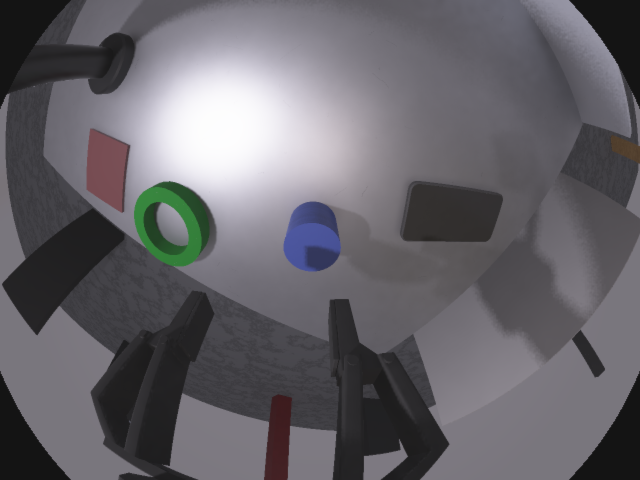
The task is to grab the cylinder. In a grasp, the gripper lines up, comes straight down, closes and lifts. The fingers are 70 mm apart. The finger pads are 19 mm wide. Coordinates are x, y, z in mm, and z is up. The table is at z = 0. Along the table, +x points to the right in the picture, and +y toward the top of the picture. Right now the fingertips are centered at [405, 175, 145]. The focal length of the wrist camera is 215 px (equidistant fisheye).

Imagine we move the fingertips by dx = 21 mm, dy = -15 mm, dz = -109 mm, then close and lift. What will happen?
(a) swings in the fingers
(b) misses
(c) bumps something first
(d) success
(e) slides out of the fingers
d

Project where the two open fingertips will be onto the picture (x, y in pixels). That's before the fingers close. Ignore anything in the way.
[275, 235] and [344, 236]
